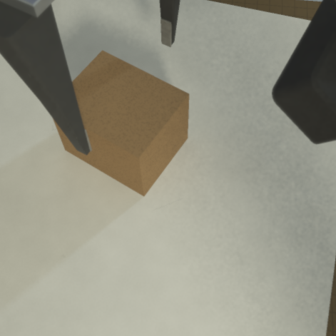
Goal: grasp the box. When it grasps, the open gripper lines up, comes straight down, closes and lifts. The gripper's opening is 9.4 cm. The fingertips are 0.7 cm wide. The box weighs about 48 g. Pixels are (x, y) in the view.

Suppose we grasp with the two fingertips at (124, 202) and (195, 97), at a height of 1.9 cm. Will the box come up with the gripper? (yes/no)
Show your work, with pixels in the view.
Way in: clear.
The fingers overlap it by 3.2 cm from their tips.
Width at the pads: 5.4 cm
Once gripped, the pads press on it head-on.
Weight: about 48 g
Center of mass: (123, 123), 3.2 cm horizontally from the middle of where it's gripped
The pads can hold that.
Answer: yes
